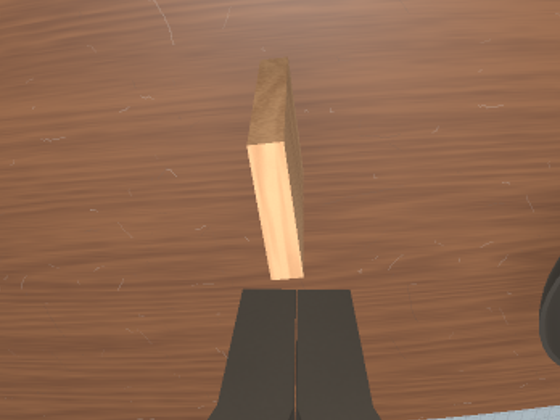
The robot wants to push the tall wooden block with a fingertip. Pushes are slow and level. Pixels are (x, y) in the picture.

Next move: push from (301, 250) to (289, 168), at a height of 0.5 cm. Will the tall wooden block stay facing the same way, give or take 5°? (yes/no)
yes

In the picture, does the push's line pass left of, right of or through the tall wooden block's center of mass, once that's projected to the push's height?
Through it

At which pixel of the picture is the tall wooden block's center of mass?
(280, 160)
